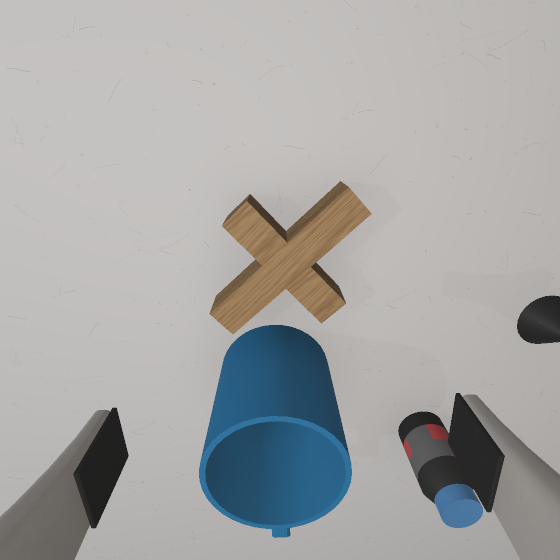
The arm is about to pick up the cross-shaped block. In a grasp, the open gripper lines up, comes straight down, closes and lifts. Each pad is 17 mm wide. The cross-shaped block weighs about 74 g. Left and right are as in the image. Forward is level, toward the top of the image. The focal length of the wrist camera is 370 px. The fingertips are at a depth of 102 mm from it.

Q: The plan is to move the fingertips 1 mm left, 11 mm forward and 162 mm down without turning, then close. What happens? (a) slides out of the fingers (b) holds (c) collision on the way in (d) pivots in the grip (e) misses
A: c
